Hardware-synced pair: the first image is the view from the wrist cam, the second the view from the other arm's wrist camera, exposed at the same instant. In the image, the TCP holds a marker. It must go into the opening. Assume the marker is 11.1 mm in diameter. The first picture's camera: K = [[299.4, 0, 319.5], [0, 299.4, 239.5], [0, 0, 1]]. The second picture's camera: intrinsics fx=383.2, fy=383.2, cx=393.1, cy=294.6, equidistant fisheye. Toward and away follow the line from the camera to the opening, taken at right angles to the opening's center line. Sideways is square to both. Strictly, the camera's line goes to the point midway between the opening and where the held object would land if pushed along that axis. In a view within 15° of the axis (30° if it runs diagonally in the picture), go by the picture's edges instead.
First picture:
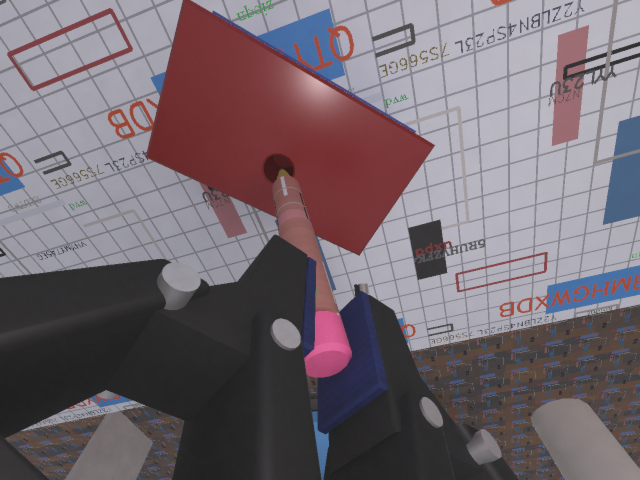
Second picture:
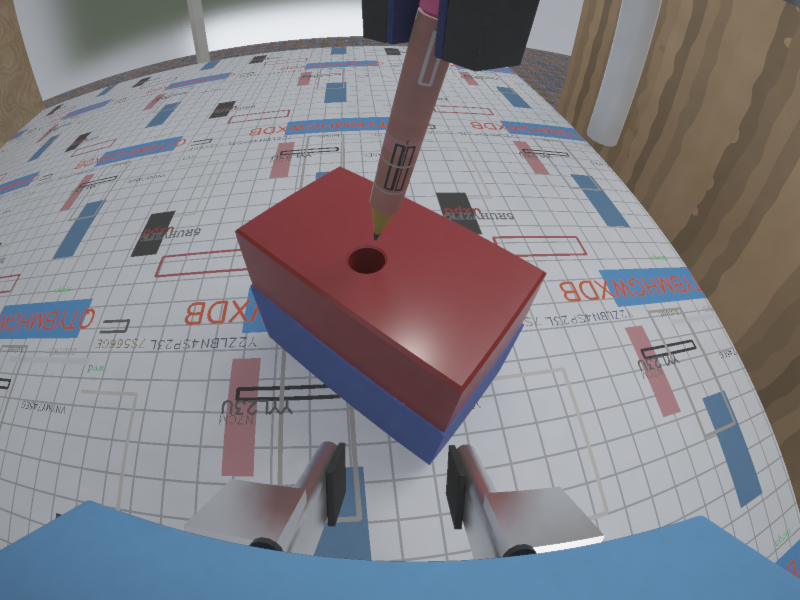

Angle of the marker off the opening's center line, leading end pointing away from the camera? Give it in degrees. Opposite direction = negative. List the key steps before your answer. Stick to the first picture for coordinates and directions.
Leading end at (281,168)
50 mm back along its center line: (295,228)
If it were straight, that would be at (262,211)
The difference has a component of 4.1 px away from the camera
At about 2.83 px/mm, that's 4.1 / 2.83 = 1.4 mm
Its back end leans asin(1.4 / 50) = 2° that way, so its leading end points towards the camera
Answer: -2
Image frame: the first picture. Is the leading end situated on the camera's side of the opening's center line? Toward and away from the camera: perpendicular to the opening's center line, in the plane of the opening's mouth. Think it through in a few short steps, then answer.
The first picture: leading end at (281,168), opening at (278,170)
The second picture: leading end at (375,239), opening at (366,258)
Let g be the gap along the axis, d the offset away from the first picture's camera, and s the offset to the right in the first picture
s ≈ 1.0 mm
In the first picture it looks -1.5 mm out along the axis: 0.3 g + 0.95 d - 0.01 s = -1.5
In the second picture it looks 7.4 mm out along the axis: 0.71 g - 0.53 d - 0.47 s = 7.4
Solving: g = 8.0 mm, d = -4.1 mm
Answer: yes
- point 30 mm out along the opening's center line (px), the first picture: (268,191)
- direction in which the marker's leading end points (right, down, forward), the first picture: [-0.19, -0.58, 0.79]
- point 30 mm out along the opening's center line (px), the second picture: (365,197)
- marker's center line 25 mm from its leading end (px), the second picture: (387,194)
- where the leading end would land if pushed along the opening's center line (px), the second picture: (375,254)
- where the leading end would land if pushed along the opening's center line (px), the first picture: (283,163)
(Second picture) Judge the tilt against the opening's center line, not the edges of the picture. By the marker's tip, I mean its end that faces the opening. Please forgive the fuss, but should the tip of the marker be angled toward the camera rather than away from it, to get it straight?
Yes
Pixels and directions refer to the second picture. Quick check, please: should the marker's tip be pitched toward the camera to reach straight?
Yes
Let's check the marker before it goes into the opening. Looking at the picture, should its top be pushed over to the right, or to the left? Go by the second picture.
Left
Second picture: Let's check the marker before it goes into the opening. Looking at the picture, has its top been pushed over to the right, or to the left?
Right
